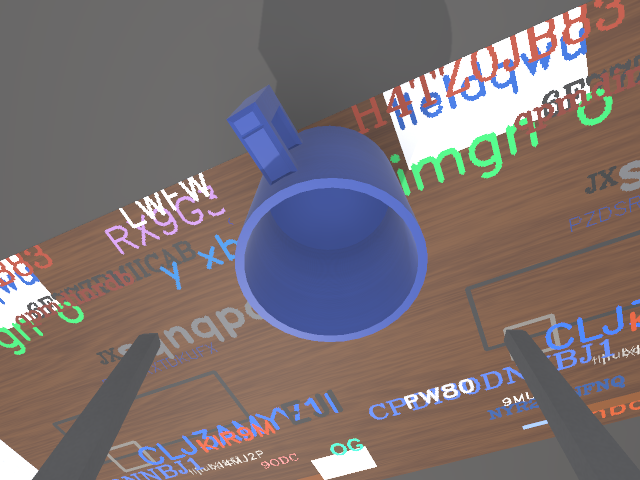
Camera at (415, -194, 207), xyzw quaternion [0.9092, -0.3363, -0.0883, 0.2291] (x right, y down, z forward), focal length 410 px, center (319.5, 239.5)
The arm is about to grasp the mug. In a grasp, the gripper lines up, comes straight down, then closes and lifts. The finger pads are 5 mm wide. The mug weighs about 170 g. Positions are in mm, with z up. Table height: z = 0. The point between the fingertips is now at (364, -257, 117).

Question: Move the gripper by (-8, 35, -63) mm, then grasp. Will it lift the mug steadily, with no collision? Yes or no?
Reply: No
